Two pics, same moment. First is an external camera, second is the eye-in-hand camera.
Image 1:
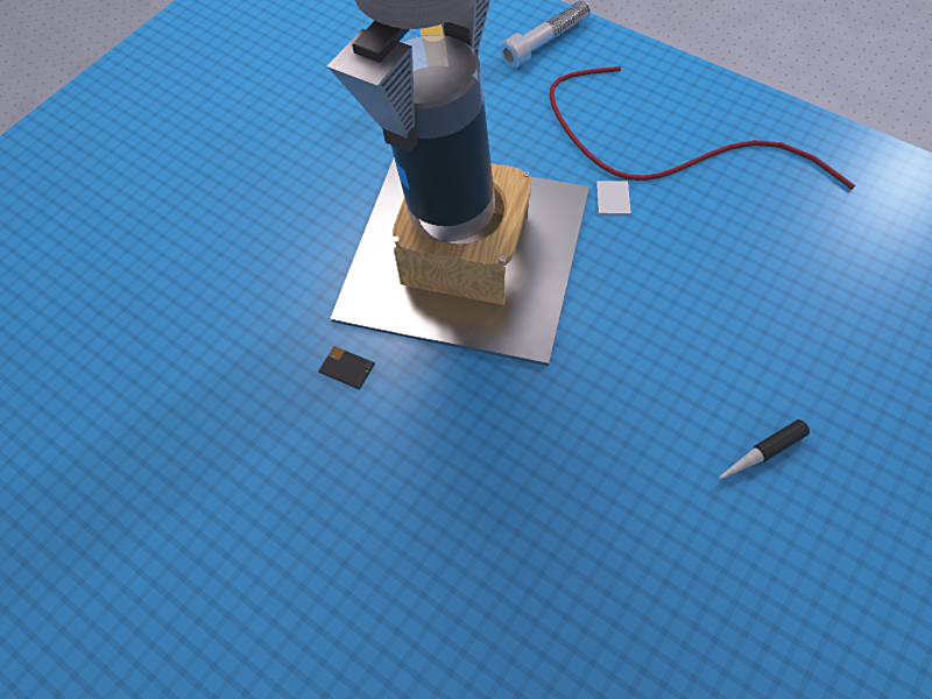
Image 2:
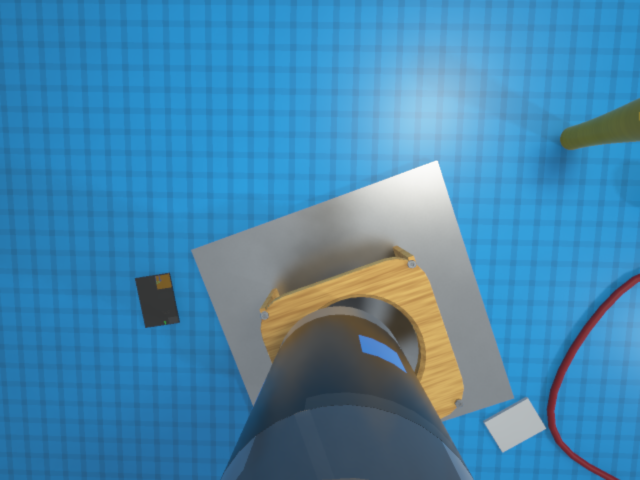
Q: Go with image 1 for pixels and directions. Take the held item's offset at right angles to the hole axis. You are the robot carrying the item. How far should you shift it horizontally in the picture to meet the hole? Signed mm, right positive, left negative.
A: +6.1 mm
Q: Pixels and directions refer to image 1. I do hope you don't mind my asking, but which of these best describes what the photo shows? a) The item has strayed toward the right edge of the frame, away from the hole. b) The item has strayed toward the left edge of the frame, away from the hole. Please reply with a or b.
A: b
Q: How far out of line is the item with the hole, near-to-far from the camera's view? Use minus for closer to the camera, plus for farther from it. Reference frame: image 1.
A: -8.9 mm
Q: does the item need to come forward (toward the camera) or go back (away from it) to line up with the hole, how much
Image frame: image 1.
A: back, 8.9 mm
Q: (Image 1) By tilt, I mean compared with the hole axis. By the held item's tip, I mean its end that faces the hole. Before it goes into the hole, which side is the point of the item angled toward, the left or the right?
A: It's angled toward the right.
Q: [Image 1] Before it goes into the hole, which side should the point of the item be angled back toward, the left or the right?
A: It should be angled back toward the left.
